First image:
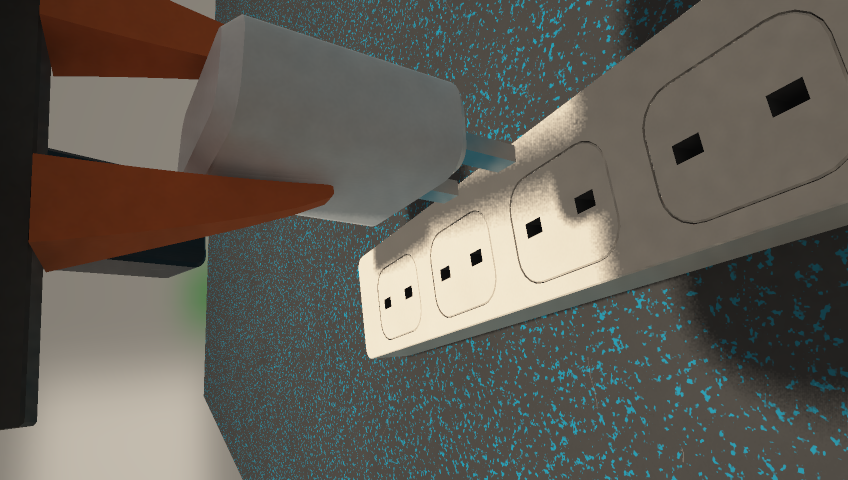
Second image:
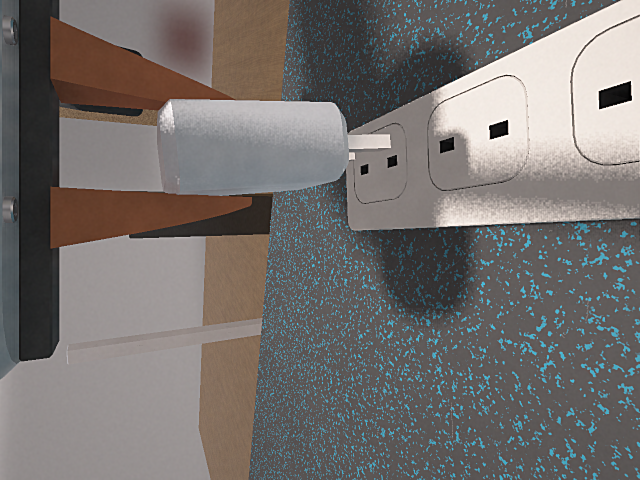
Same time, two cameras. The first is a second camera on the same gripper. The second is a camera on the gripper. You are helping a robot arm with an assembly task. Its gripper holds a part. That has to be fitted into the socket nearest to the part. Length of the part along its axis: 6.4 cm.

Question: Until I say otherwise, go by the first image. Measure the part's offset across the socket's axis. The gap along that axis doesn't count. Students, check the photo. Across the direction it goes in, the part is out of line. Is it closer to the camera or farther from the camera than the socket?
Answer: Closer
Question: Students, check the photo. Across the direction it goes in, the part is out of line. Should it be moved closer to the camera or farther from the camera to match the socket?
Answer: Farther
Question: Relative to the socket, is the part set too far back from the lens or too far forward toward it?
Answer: Too far forward toward the lens, 9.6 mm.
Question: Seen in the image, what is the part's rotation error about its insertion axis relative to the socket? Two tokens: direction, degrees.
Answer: clockwise 2
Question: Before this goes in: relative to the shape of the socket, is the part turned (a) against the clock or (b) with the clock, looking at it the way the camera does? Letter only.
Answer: b
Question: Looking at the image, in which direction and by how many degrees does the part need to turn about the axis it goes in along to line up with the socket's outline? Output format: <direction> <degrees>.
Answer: counterclockwise 2
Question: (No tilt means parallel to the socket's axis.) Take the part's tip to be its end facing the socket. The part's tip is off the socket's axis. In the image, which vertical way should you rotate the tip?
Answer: Up
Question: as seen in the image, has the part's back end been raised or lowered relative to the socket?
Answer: it's been raised.
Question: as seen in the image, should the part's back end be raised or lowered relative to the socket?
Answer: it should be lowered.
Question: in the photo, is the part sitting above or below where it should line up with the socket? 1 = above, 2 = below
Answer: 1
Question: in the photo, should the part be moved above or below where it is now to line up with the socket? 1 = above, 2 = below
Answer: 2
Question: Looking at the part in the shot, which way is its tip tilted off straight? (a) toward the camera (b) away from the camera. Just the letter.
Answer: b
